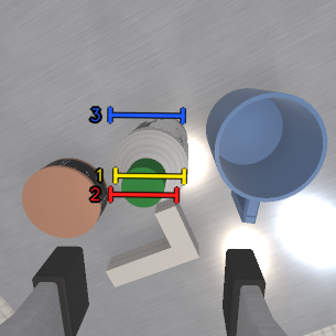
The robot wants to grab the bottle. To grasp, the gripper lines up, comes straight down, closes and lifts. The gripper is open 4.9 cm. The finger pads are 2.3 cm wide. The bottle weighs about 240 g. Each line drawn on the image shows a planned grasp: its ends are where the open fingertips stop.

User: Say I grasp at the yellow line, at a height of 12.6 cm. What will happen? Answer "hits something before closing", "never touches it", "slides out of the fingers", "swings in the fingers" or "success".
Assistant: success
